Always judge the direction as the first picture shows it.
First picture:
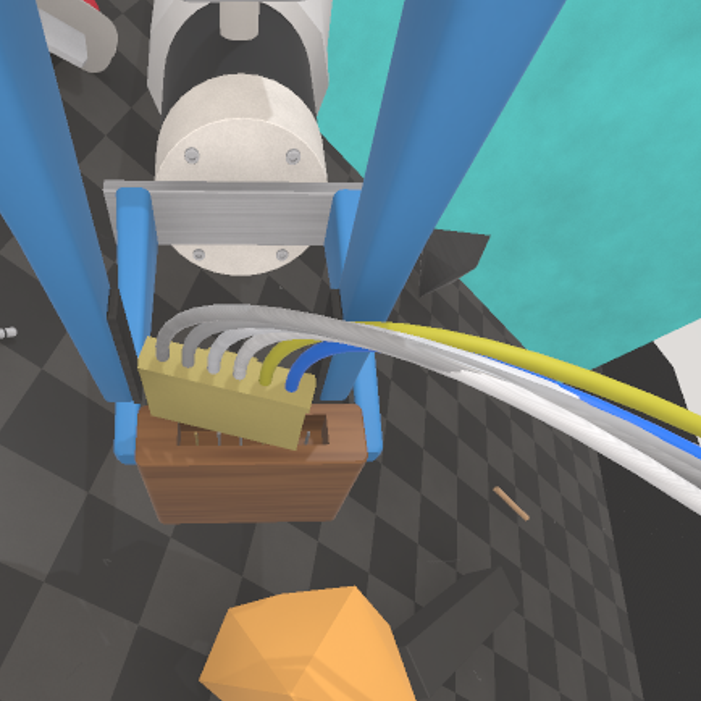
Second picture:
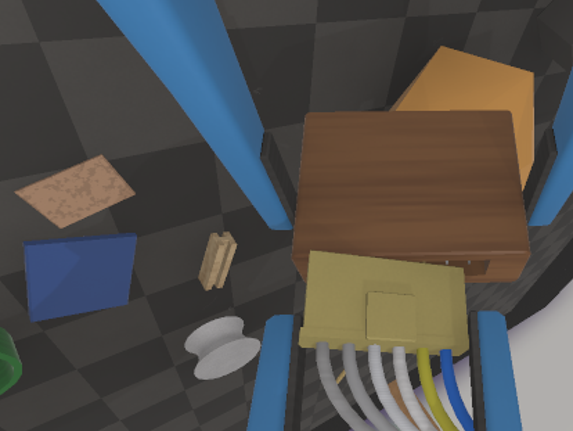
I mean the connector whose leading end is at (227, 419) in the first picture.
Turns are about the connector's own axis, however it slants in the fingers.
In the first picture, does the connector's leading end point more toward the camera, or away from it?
Away

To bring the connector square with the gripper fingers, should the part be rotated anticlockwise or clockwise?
Anticlockwise

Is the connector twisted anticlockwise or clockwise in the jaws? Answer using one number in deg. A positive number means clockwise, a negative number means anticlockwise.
+16
